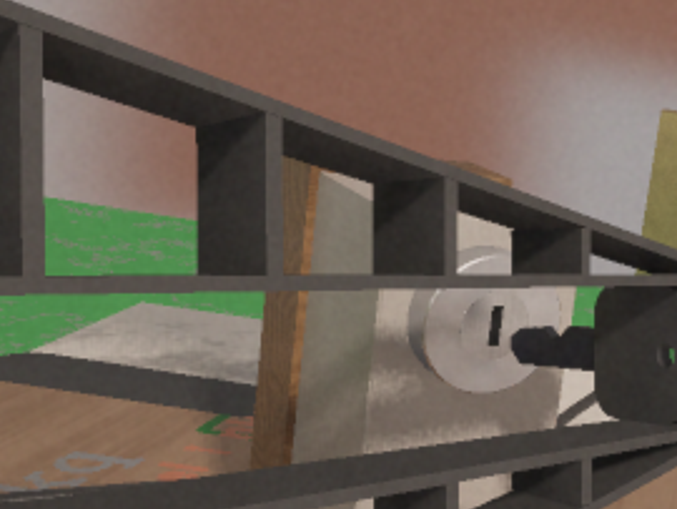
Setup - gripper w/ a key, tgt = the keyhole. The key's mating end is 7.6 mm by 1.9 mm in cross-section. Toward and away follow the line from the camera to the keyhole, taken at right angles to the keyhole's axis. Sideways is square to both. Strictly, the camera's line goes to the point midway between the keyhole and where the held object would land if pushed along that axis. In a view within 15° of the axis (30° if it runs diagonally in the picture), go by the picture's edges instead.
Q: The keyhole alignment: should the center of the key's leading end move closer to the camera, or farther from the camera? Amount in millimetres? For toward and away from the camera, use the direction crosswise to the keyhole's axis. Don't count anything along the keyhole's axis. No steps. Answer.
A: Closer, 0.6 mm

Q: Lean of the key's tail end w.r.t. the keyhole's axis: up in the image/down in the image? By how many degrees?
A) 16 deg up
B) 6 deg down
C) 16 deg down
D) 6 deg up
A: A

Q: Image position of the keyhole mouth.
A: (495, 325)

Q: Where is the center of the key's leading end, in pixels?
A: (514, 342)

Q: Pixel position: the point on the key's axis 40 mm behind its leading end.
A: (660, 353)

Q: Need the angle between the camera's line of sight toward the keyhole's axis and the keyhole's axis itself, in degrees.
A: 32 deg

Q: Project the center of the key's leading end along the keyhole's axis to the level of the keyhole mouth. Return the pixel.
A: (496, 329)

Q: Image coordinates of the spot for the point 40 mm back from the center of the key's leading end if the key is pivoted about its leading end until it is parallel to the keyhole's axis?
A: (633, 419)
